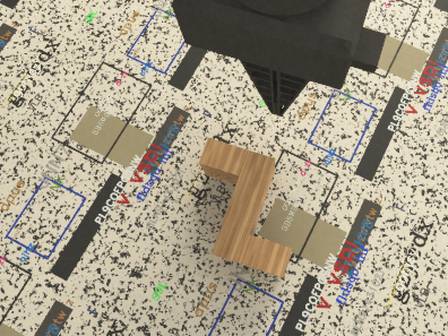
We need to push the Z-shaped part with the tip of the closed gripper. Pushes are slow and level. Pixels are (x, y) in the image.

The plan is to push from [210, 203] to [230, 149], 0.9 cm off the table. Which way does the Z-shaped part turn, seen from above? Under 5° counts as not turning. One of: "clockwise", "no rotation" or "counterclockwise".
clockwise
